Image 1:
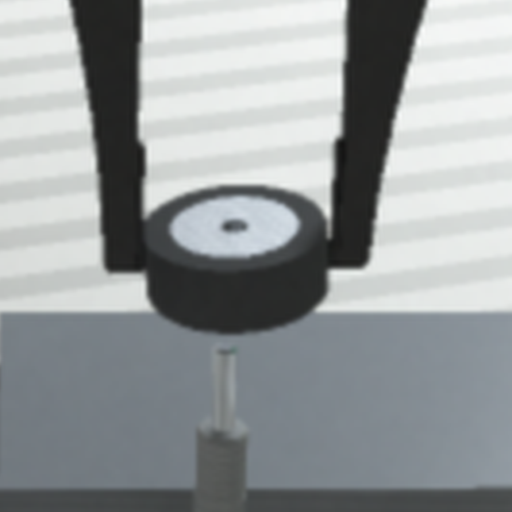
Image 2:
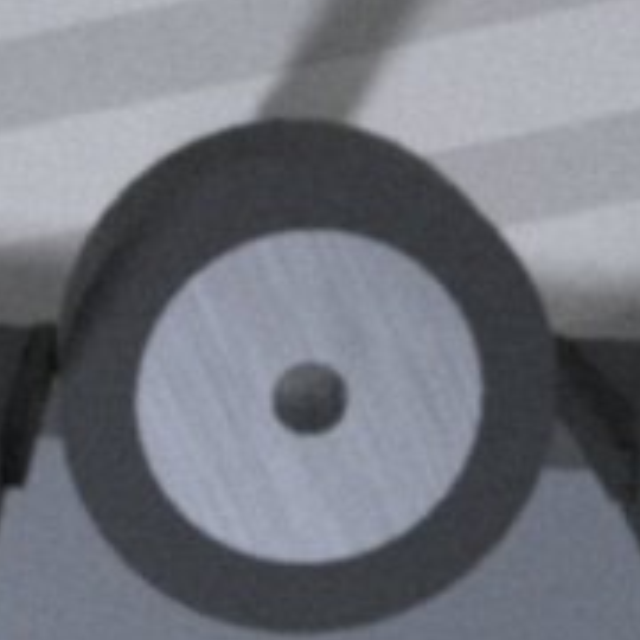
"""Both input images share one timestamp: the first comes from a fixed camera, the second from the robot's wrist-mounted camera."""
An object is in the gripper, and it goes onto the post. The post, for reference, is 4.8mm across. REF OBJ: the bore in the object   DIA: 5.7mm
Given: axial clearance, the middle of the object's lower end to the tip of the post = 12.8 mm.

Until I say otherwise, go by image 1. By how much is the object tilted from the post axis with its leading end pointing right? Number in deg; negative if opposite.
+4.6
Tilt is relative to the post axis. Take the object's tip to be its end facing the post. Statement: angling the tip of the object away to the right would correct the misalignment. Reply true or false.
false
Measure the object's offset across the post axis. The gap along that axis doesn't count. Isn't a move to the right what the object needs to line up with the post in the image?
No
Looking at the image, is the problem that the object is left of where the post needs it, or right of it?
It's right of it.
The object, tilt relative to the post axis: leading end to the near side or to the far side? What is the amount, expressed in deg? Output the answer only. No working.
1.1° to the near side
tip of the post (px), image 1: [225, 345]
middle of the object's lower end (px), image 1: [238, 290]
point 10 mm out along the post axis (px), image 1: [226, 303]
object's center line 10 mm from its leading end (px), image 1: [235, 246]
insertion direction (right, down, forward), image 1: [-0.03, 0.89, 0.45]
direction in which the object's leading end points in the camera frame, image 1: [0.05, 0.90, 0.43]
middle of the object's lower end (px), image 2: [287, 342]
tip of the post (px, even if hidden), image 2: [306, 304]
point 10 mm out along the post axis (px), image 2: [312, 334]
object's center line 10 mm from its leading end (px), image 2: [302, 379]
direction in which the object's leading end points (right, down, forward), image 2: [-0.06, -0.19, 0.98]
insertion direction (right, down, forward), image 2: [0.01, -0.17, 0.99]
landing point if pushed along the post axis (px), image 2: [281, 304]
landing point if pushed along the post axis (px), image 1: [236, 345]
